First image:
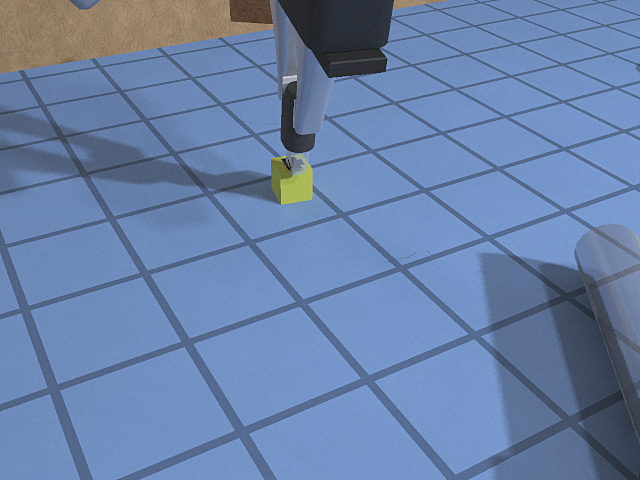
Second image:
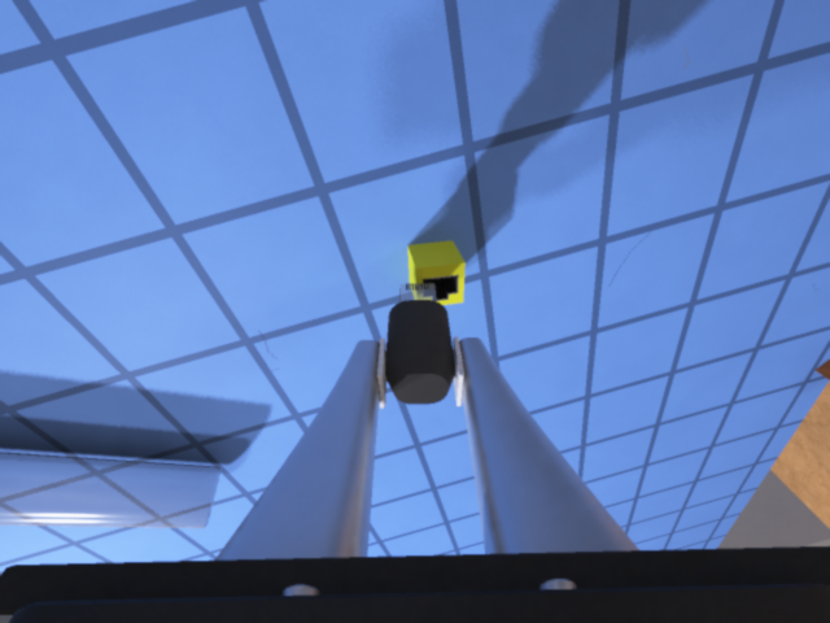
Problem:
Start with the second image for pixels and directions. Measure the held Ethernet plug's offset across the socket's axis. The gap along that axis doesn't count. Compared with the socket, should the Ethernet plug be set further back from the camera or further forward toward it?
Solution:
Further back
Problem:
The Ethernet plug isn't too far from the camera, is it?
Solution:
No, it isn't.
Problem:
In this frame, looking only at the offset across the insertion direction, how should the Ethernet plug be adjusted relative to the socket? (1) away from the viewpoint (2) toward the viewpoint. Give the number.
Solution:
1
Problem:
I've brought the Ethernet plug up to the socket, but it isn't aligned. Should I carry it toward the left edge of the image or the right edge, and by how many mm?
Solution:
The right edge, 8.1 mm
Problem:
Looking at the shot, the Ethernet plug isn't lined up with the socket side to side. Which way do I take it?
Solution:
Right
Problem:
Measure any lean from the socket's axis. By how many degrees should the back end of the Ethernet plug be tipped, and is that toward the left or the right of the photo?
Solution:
9°, toward the right.
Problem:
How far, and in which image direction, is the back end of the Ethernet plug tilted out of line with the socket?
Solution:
9° to the left
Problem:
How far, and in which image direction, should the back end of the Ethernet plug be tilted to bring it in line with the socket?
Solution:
9° to the right
